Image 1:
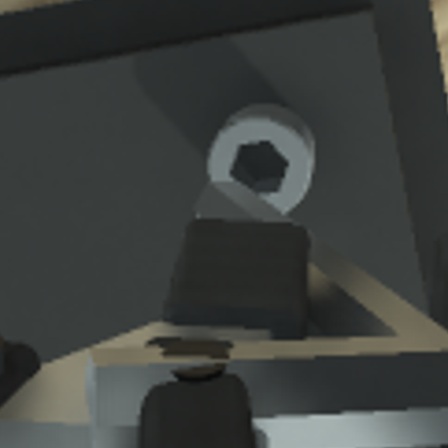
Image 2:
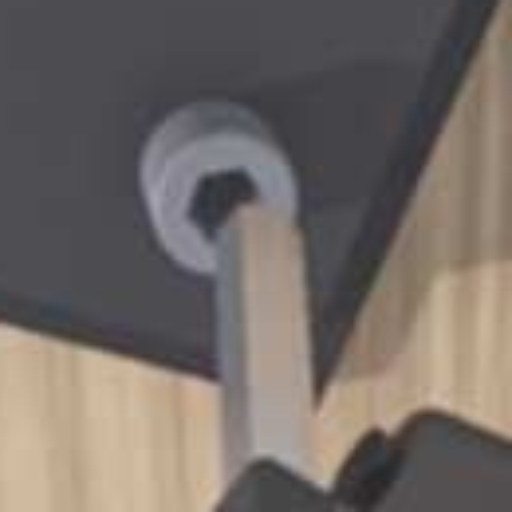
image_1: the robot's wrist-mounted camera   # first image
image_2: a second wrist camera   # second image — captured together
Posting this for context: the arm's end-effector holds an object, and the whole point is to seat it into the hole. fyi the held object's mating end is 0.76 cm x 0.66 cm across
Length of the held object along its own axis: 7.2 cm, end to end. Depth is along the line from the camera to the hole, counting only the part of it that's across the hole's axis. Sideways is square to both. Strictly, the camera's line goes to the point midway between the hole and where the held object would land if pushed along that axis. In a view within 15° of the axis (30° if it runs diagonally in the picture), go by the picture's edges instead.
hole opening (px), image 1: (258, 168)
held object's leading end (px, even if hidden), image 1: (222, 207)
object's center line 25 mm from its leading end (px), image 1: (274, 251)
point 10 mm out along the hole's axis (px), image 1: (251, 186)
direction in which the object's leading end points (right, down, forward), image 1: [-0.24, -0.05, 0.97]
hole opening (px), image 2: (226, 206)
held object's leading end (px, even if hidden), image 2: (257, 232)
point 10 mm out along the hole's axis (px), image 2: (243, 246)
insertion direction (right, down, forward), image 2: [-0.13, -0.59, 0.80]
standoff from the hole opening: 15 mm
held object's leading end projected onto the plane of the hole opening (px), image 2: (230, 172)
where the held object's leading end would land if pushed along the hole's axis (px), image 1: (236, 178)
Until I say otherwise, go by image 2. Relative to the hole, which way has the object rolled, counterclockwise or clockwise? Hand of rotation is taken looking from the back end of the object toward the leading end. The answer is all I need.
clockwise
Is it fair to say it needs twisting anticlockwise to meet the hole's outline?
Yes
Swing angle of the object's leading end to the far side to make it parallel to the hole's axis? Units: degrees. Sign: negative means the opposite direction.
14.7
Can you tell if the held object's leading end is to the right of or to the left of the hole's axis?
right
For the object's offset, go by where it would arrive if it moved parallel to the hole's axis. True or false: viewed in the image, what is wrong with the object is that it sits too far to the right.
True
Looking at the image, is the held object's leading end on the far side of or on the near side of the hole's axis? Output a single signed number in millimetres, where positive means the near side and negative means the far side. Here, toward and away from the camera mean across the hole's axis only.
3
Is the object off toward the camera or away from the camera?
toward the camera
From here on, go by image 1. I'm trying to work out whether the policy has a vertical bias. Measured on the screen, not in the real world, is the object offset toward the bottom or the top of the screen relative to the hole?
Bottom
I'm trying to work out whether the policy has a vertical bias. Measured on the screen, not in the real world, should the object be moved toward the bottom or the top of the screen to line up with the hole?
Top
